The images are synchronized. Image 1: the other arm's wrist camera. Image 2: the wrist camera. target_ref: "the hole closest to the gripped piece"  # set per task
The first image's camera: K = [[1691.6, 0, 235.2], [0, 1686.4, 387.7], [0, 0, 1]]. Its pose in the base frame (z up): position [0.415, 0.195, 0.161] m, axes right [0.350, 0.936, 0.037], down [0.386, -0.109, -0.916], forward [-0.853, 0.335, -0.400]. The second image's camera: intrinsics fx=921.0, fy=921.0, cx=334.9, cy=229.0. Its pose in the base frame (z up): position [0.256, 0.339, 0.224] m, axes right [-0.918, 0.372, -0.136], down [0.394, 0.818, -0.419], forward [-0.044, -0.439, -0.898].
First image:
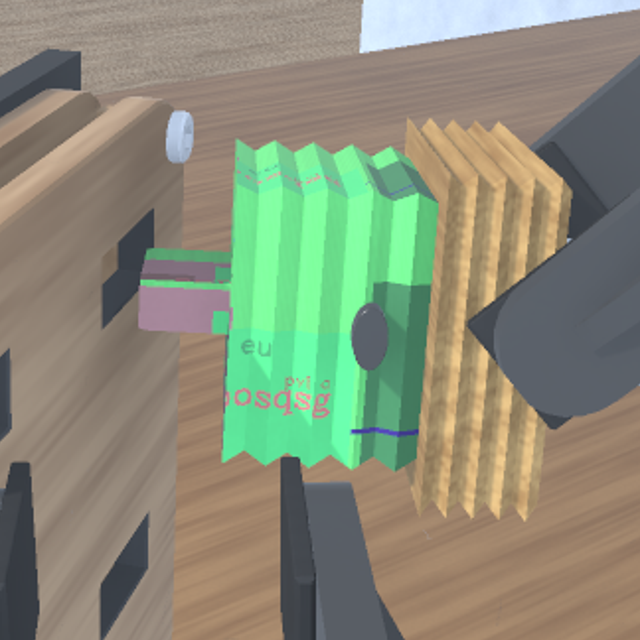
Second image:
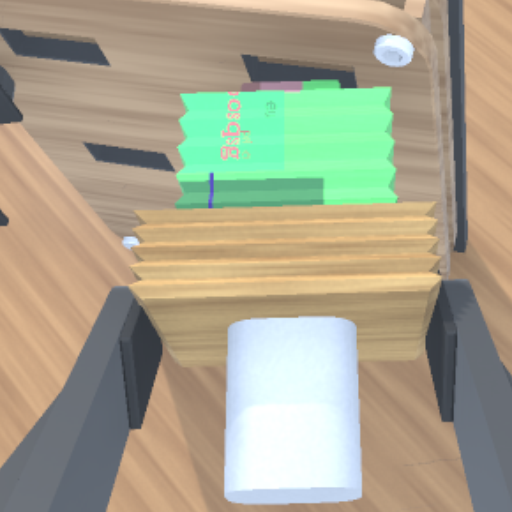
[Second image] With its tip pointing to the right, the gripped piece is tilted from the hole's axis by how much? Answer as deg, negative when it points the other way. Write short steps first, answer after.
Tip at [291, 90]
50 mm back along its center line: [293, 382]
If it were straight, that would be at [210, 375]
The difference has a component of 80.9 px to the right
At about 6.85 px/mm, that's 80.9 / 6.85 = 11.8 mm
Its rear end leans asin(11.8 / 50) = 14° that way, so its tip points to the left
So: -14

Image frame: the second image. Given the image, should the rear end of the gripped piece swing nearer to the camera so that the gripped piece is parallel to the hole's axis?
no

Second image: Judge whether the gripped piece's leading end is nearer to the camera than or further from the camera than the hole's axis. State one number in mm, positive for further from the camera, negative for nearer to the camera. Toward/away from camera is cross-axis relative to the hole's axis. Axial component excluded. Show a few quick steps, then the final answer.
The second image: tip at [291, 90], hole at [300, 74]
The first image: tip at [142, 287], hole at [129, 266]
Let g be the gap along the axis, d the offset away from the second image's camera, and s the offset to the right in the second image
s ≈ -0.8 mm
In the second image it looks 2.9 mm out along the axis: 0.85 g + 0.52 d = 2.9
In the first image it looks 2.1 mm across the axis (down is positive): 1.0 d - 0.03 s = 2.1
Solving: g = 2.1 mm, d = 2.1 mm
So: +2.1

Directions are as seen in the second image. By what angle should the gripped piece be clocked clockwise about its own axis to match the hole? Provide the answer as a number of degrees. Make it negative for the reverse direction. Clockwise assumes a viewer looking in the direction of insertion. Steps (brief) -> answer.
Across its tip, its midline runs from [245, 91] to [337, 88]
Matched to the hole, that would run from [246, 94] to [337, 85]
So it's rolled about 7° clockwise
So: -7
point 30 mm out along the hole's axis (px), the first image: [393, 298]
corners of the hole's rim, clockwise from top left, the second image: [242, 55], [351, 67], [357, 94], [252, 82]
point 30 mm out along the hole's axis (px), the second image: [255, 237]
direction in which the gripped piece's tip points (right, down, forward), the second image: [-0.03, -0.91, 0.41]
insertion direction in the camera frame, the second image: [0.22, -0.90, 0.39]
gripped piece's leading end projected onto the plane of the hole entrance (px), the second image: [294, 79]
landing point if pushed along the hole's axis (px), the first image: [124, 285]

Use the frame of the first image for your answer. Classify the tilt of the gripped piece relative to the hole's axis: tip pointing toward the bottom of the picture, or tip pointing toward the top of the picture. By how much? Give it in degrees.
4 degrees down
